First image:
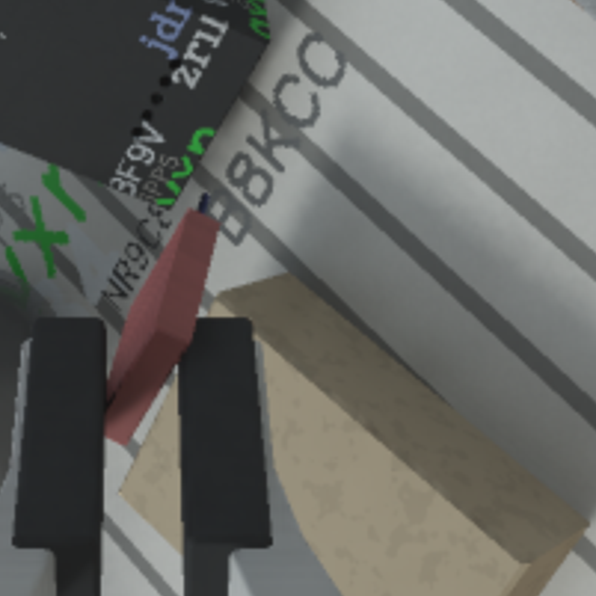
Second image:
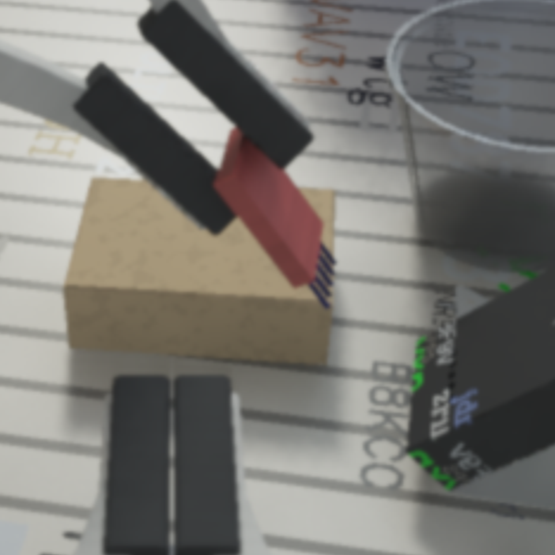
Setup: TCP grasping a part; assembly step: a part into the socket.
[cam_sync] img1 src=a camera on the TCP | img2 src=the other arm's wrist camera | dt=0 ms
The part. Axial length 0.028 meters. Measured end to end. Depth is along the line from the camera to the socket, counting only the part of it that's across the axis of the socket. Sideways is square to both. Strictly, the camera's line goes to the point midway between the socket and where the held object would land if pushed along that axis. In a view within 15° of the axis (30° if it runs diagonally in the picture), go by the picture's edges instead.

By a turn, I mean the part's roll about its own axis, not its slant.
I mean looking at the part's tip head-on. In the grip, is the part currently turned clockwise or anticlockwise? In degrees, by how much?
anticlockwise, 25 deg
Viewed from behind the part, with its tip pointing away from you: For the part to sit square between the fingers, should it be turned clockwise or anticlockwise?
anticlockwise
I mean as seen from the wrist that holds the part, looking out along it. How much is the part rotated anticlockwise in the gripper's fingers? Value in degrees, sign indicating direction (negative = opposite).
-25
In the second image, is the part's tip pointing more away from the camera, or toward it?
away
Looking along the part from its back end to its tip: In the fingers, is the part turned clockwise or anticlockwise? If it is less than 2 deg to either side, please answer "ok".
clockwise
